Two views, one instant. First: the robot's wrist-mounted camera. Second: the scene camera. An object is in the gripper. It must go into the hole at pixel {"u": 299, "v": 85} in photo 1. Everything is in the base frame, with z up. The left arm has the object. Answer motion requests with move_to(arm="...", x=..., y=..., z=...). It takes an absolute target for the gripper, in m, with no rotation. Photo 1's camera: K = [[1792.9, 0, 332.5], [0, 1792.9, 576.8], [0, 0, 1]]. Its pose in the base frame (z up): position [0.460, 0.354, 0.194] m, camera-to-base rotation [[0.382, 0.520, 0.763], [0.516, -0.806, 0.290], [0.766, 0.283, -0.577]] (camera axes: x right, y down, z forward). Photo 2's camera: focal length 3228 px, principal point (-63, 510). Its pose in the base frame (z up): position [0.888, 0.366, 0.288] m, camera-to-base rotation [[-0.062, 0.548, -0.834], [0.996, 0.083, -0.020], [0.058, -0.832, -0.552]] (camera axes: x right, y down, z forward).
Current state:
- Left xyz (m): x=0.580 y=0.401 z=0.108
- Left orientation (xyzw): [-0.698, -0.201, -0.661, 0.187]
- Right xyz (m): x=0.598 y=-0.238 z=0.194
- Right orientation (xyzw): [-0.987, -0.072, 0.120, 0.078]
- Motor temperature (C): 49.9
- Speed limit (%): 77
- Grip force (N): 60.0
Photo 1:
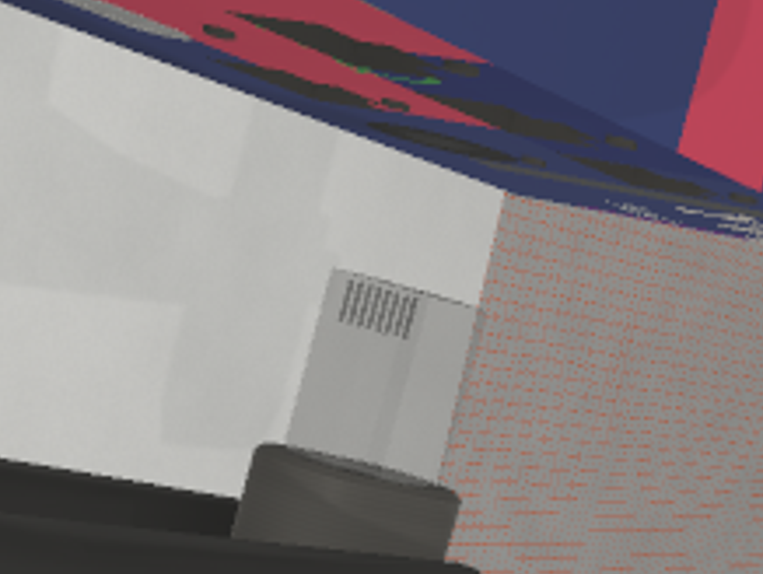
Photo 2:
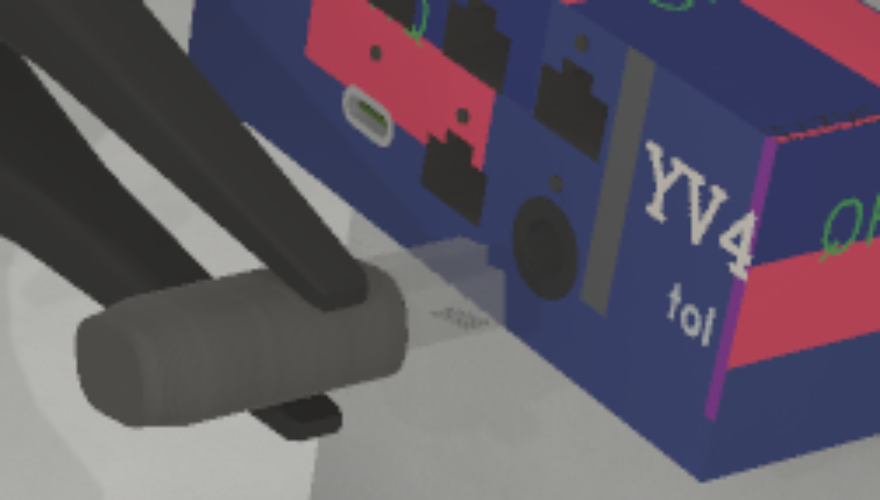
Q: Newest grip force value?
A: 60.0 N
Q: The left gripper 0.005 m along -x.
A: move_to(arm="left", x=0.575, y=0.401, z=0.108)
